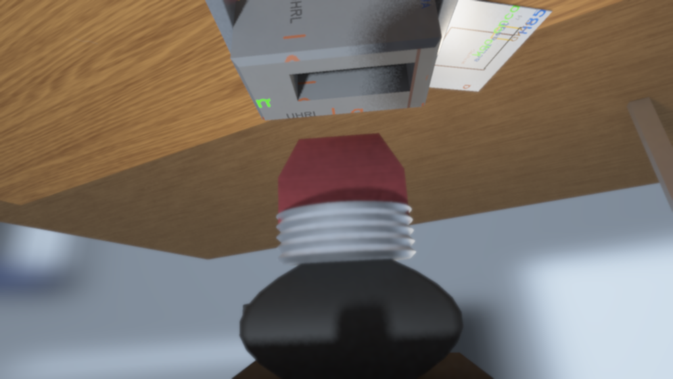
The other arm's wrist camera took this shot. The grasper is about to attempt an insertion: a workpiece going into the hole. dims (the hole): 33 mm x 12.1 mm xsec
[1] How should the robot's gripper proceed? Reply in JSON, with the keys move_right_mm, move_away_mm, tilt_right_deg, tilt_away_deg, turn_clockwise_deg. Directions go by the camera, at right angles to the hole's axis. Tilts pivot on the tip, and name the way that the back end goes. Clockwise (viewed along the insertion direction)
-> {"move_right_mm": 4.3, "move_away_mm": 4.0, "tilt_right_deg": 0, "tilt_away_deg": -7, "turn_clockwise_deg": -1}

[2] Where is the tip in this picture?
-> (339, 140)

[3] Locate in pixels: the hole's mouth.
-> (352, 83)

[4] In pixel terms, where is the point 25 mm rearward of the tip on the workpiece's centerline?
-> (345, 242)

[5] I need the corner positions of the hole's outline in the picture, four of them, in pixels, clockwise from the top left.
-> (289, 74), (415, 62), (410, 91), (297, 101)

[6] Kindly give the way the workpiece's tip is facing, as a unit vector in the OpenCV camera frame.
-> [-0.05, -0.97, 0.25]

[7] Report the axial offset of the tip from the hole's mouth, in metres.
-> 0.0199

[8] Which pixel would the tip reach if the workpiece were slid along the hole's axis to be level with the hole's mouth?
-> (335, 74)
